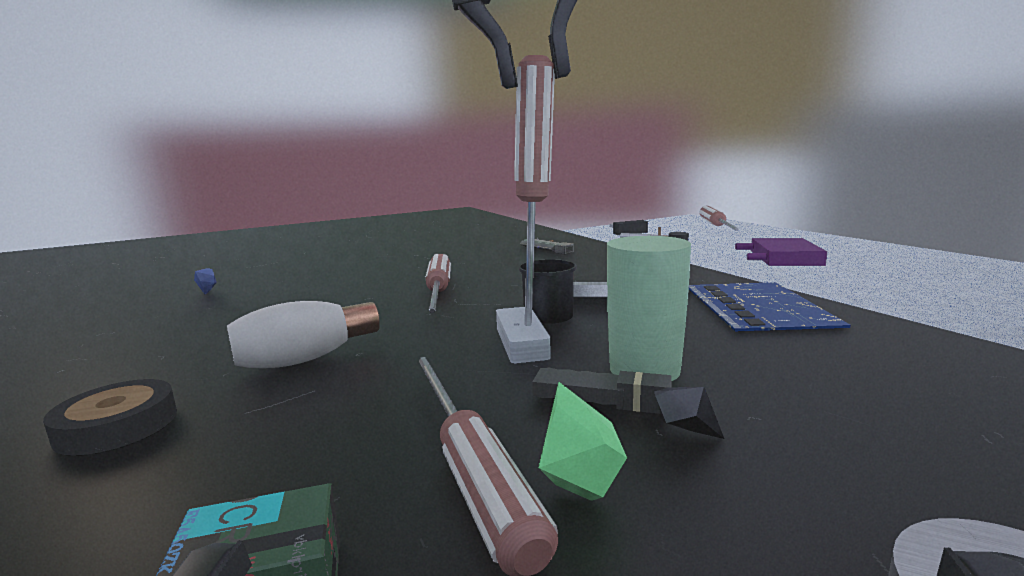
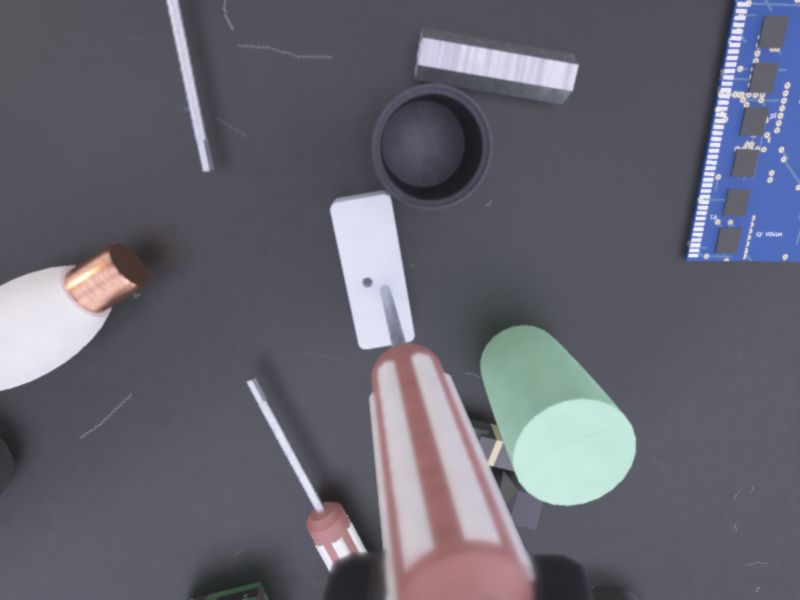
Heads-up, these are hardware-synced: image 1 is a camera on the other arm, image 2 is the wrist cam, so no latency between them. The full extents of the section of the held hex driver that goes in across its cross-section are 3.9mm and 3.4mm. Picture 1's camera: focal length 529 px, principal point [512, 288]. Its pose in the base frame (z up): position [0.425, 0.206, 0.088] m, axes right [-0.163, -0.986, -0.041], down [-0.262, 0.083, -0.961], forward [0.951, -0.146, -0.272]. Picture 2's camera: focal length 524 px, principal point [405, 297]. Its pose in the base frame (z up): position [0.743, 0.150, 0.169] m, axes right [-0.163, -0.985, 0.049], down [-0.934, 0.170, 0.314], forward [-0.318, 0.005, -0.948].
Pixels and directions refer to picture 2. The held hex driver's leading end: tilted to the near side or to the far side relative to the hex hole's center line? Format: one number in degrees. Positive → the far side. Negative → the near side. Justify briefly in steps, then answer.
Leading end at [385, 289]
50 mm back along its center line: [399, 344]
If it were straight, that would be at [387, 346]
The difference has a component of 2.0 px to the near side
At about 3.49 px/mm, that's 2.0 / 3.49 = 0.6 mm
Its tail end leans asin(0.6 / 50) = 1° that way, so its leading end points to the far side
Answer: 1

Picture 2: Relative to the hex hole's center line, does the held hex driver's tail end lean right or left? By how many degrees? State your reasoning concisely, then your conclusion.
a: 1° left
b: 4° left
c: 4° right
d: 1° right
Leading end at [385, 289]
50 mm back along its center line: [399, 344]
If it were straight, that would be at [387, 346]
The difference has a component of 11.6 px right
At about 3.79 px/mm, that's 11.6 / 3.79 = 3.1 mm
Its tail end leans asin(3.1 / 50) = 4° that way, so its leading end points left
Answer: c

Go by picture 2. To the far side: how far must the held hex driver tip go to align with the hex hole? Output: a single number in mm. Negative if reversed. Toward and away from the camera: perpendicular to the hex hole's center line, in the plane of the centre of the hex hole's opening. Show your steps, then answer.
Picture 2: leading end at [385, 289], hex hole at [367, 282]
Picture 1: leading end at [528, 325], hex hole at [516, 324]
Let g be the gap along the axis, d the offset away from picture 2's camera, and s the offset to the right in picture 2
s ≈ 6.2 mm
In picture 2 it looks 2.0 mm out along the axis: 0.29 g + 0.96 d - 0.06 s = 2.0
In picture 1 it looks -0.6 mm out along the axis: 0.94 g - 0.34 d - 0.01 s = -0.6
Solving: g = 0.3 mm, d = 2.4 mm
Answer: -2.4

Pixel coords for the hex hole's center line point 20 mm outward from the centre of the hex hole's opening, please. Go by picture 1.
[515, 288]

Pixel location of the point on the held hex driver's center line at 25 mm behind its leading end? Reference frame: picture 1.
[529, 280]

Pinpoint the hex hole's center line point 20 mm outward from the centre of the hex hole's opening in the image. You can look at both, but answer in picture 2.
[366, 300]

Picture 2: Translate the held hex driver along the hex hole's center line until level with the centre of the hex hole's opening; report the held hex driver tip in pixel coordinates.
[385, 289]

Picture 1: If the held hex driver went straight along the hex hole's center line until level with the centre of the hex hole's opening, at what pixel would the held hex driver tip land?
[528, 325]
